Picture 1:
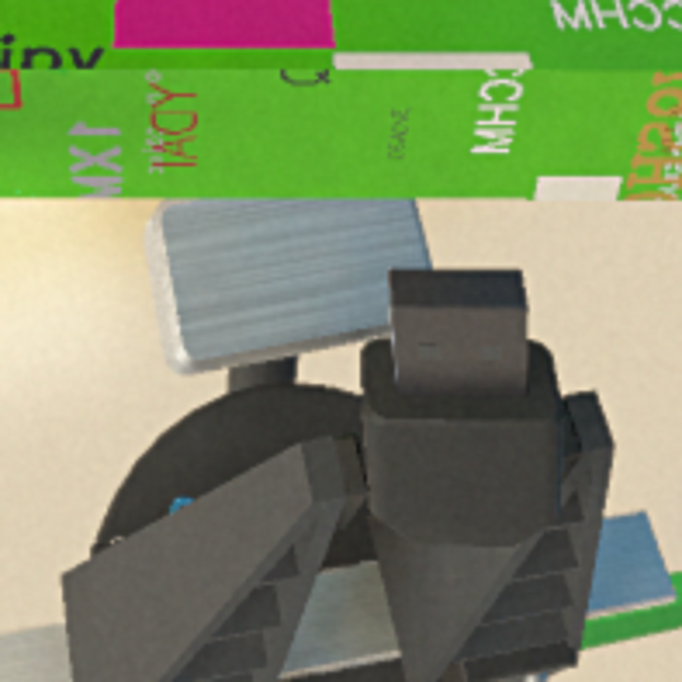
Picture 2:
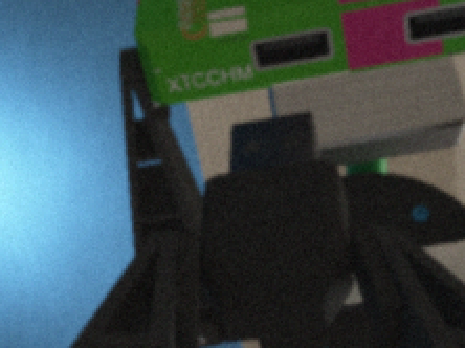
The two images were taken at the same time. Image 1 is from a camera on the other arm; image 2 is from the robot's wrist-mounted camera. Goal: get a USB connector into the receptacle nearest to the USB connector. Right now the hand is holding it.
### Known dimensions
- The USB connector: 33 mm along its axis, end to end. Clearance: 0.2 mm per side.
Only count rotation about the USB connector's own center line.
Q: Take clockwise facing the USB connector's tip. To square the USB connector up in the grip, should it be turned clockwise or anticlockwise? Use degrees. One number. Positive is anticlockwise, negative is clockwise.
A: 15

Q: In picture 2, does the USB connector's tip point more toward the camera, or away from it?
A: Away

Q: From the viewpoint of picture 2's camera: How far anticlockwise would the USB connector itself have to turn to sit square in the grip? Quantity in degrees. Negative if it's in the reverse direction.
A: -15
